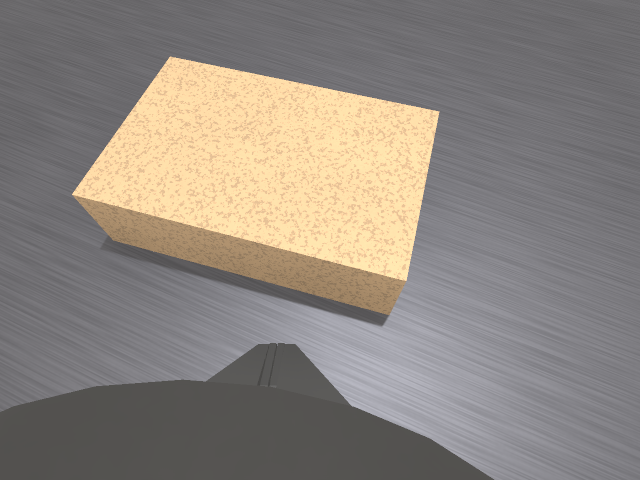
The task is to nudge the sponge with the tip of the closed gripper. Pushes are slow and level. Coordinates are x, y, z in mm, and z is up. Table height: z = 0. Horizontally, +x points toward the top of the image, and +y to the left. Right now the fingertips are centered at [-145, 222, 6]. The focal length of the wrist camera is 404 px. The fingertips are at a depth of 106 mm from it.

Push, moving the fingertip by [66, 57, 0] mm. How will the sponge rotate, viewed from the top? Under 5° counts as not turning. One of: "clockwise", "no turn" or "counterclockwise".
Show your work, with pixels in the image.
The push goes from [277, 362] to [119, 164].
In the image, it goes mostly up.
The center of mass is at [272, 177]. Projected to the push's height, it's at [274, 189].
The push's line passes left of the center of mass.
Pushing up, left of the center of mass, turns it clockwise.
Answer: clockwise
